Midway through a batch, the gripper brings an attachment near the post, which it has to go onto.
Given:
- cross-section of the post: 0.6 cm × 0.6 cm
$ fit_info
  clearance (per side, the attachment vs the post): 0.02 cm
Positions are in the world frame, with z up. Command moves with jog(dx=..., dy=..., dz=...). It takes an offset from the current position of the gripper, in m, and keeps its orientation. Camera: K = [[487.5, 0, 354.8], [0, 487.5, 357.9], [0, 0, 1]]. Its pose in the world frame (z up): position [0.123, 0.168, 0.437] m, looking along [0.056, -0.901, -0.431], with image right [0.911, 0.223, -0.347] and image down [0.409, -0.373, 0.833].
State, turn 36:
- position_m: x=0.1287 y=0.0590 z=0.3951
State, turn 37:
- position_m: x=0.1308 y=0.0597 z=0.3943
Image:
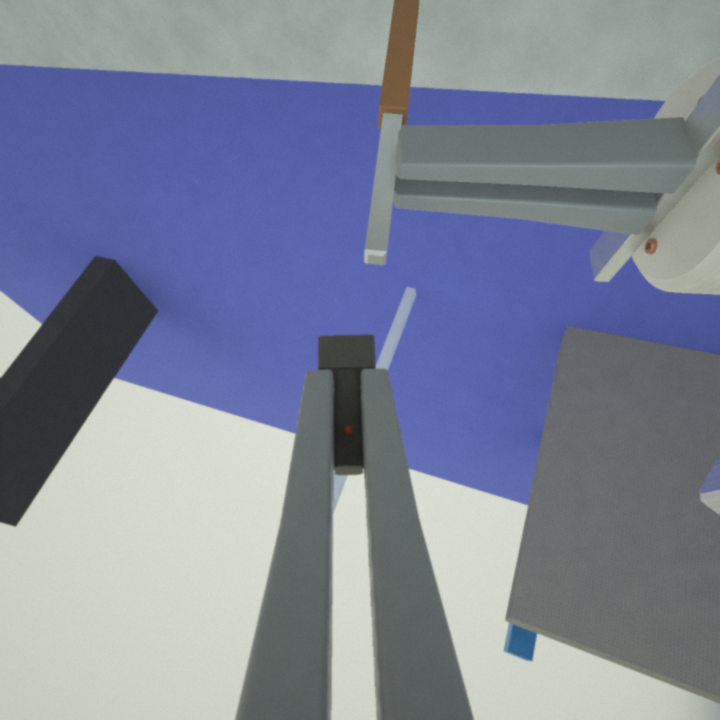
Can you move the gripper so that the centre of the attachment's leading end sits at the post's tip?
jog(dx=-0.0022, dy=-0.0002, dz=-0.0278)
